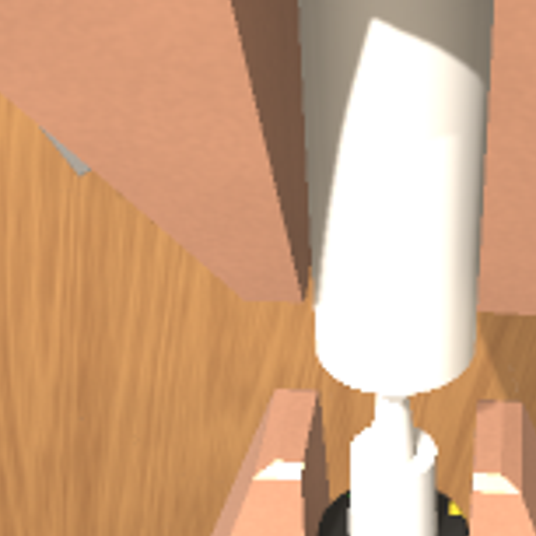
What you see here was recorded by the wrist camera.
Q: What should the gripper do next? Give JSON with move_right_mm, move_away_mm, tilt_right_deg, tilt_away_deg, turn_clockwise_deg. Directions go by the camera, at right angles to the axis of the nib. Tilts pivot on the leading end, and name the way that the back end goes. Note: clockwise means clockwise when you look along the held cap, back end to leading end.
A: {"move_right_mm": -0.3, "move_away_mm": 6.2, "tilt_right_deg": 0, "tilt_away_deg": 0, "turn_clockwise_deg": 0}
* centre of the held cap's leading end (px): (395, 346)
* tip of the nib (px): (393, 392)
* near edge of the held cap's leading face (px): (395, 397)
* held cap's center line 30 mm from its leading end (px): (396, 34)
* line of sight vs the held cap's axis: 52.0 degrees
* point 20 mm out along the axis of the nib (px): (392, 222)
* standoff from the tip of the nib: 10.7 mm
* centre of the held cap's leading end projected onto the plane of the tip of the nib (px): (395, 434)
